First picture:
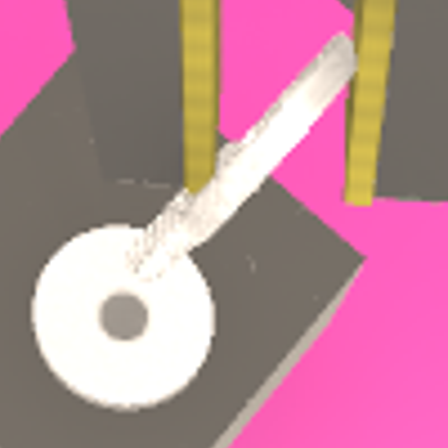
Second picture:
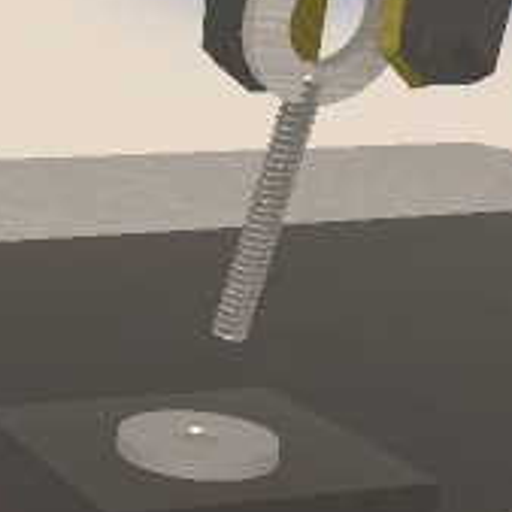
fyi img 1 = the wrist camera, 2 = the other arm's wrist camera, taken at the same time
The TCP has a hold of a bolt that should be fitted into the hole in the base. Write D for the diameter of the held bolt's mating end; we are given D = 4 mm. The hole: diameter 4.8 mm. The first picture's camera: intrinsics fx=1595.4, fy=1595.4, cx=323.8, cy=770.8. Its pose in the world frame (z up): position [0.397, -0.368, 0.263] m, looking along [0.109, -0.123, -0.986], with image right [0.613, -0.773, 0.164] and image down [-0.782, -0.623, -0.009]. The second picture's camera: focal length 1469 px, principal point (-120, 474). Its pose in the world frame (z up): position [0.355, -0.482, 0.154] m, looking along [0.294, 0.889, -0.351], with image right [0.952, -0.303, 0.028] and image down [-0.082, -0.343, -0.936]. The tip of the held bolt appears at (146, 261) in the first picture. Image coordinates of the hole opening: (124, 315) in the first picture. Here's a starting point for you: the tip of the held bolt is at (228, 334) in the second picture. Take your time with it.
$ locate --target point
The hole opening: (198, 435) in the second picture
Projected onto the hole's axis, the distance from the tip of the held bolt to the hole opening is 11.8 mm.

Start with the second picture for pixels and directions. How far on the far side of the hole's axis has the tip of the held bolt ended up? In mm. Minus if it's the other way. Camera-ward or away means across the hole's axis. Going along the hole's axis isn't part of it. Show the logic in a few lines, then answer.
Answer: The second picture: leading end at (228, 334), hole at (198, 435)
The first picture: leading end at (146, 261), hole at (124, 315)
Let g be the gap along the axis, d the offset away from the second picture's camera, and s the offset to the right in the second picture
s ≈ 2.1 mm
In the second picture it looks 11.5 mm out along the axis: 0.95 g + 0.31 d = 11.5
In the first picture it looks 5.2 mm out along the axis: 0.28 g + 0.85 d + 0.45 s = 5.2
Solving: g = 11.7 mm, d = 1.1 mm
=> 1.1

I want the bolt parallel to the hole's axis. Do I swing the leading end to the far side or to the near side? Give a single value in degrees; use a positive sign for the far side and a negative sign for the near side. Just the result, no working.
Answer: -7

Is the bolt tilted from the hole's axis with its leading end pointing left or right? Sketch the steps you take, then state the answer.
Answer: Leading end at (228, 334)
30 mm back along its center line: (311, 66)
If it were straight, that would be at (260, 54)
The difference has a component of 51.3 px right
At about 10.04 px/mm, that's 51.3 / 10.04 = 5.1 mm
Its upper end leans asin(5.1 / 30) = 10° that way, so its leading end points left
=> Left
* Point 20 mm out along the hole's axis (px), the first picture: (133, 250)
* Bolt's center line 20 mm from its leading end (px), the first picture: (208, 199)
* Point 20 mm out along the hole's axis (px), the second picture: (217, 261)
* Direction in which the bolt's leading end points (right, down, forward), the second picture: [-0.16, 0.86, 0.49]
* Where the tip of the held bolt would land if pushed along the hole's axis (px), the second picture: (217, 434)
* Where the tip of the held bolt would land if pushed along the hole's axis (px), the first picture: (139, 298)
